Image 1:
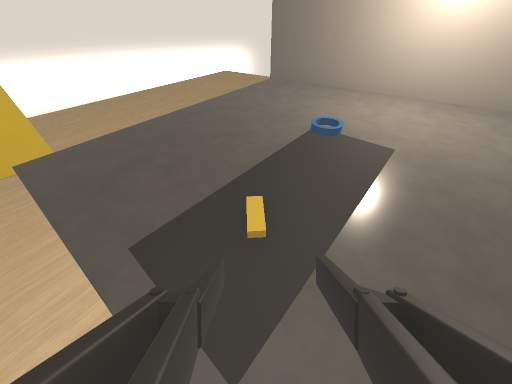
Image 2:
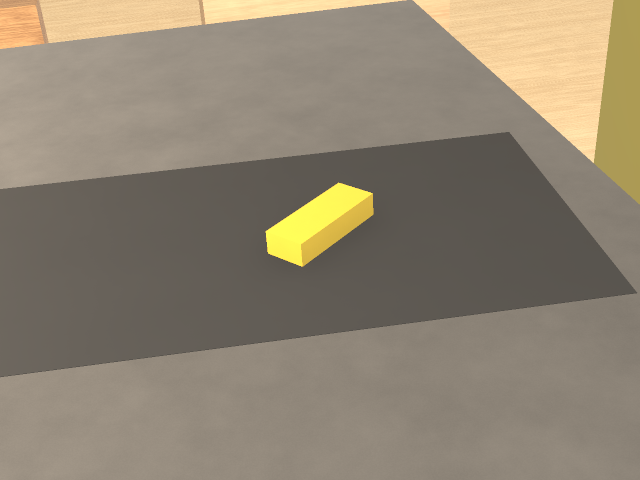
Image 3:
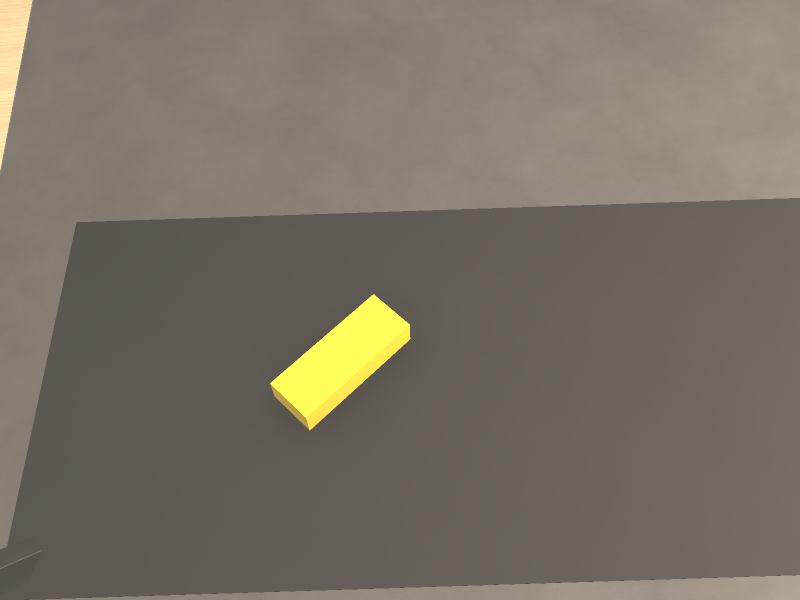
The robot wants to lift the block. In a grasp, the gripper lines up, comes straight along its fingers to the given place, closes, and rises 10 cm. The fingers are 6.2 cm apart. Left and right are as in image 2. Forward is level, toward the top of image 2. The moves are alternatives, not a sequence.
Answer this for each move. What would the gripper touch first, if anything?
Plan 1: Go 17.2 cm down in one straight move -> The table
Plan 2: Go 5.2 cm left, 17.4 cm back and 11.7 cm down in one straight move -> Nothing
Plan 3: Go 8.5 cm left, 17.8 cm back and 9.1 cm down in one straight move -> Nothing
